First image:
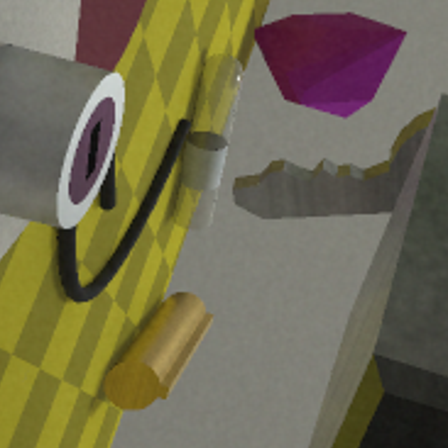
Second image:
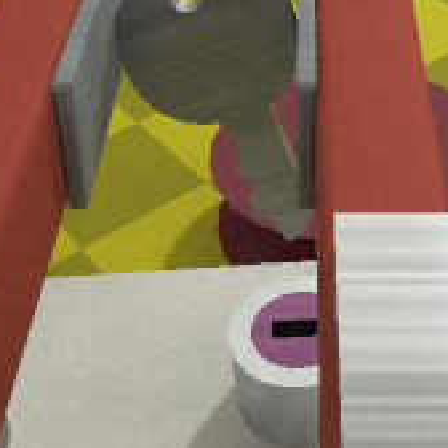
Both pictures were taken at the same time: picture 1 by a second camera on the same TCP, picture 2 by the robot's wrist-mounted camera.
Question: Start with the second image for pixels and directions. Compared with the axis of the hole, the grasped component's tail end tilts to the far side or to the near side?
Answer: far side
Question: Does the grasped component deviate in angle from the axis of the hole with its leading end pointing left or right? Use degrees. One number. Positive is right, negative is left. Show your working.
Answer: Leading end at (295, 232)
30 mm back along its center line: (203, 25)
If it were straight, that would be at (272, 26)
The difference has a component of 70.3 px left
At about 8.83 px/mm, that's 70.3 / 8.83 = 8.0 mm
Its tail end leans asin(8.0 / 30) = 15° that way, so its leading end points right
Final answer: 15
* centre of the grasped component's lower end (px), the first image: (235, 190)
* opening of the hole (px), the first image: (92, 150)
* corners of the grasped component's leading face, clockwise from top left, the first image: (235, 177), (237, 191), (234, 204), (232, 189)
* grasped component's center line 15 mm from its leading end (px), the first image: (362, 184)
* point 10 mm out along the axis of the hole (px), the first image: (180, 172)
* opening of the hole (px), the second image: (300, 328)
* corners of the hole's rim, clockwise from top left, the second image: (272, 321), (328, 318), (328, 335), (271, 338)
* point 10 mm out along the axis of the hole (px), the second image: (293, 271)
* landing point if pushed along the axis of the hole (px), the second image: (305, 328)
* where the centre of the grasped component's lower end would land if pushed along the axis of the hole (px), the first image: (92, 155)
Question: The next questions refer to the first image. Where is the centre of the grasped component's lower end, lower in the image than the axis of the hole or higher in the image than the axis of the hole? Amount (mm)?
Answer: lower, 0.6 mm
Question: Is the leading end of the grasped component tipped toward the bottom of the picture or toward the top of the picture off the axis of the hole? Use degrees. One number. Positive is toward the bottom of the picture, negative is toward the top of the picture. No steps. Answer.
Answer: 17
